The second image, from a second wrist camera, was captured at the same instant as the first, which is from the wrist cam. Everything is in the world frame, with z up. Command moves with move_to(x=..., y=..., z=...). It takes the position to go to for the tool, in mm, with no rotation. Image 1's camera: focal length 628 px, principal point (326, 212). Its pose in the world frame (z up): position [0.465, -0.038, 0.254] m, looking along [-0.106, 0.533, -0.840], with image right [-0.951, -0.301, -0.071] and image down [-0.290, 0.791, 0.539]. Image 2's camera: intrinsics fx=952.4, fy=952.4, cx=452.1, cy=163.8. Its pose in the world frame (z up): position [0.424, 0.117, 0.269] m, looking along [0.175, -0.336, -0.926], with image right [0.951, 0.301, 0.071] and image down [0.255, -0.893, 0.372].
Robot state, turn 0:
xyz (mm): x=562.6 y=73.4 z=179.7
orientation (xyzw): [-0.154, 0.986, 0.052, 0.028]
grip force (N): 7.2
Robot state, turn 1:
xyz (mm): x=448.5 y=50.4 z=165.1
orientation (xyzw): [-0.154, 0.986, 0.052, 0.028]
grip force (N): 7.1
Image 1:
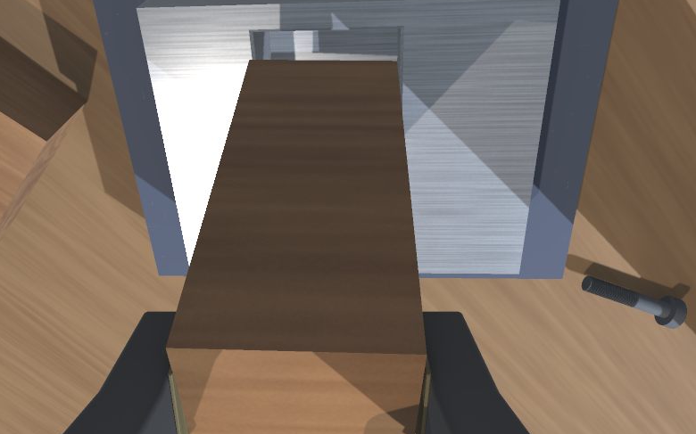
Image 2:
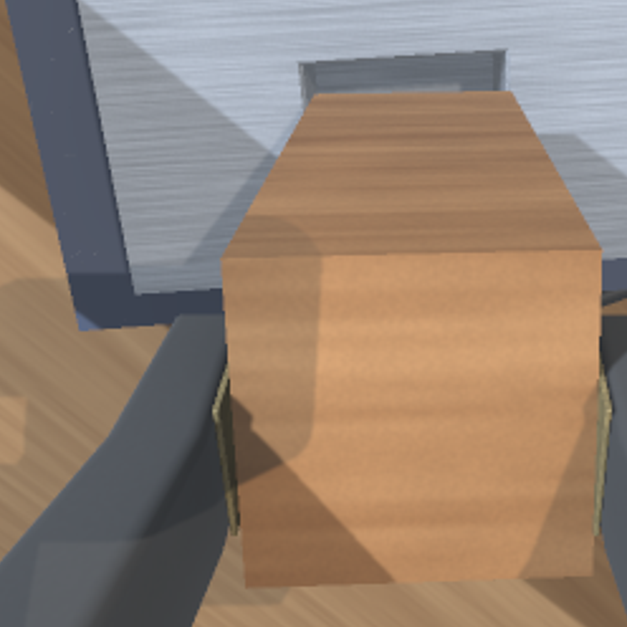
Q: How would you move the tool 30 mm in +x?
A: move_to(x=478.5, y=50.4, z=165.1)
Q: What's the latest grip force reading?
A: 7.1 N
